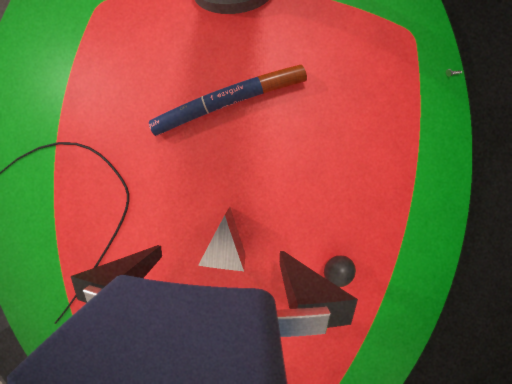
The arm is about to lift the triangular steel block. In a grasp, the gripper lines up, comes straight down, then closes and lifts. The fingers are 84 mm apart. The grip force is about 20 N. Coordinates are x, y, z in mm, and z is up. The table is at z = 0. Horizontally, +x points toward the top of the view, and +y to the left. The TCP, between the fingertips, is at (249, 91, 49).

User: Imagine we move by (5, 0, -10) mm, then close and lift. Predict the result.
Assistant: The fingers miss it, and close on air.

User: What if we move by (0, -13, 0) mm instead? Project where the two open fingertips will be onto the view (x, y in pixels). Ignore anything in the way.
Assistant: (177, 252) and (297, 256)

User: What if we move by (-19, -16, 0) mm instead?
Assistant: (184, 276) and (300, 279)

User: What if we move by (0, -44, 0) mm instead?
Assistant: (220, 254) and (339, 253)

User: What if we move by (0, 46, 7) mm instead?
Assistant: (106, 248) and (210, 260)

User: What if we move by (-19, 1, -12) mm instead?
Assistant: (169, 268) and (276, 273)

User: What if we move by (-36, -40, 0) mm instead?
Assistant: (217, 297) and (328, 296)

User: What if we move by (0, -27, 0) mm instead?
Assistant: (196, 253) and (317, 255)
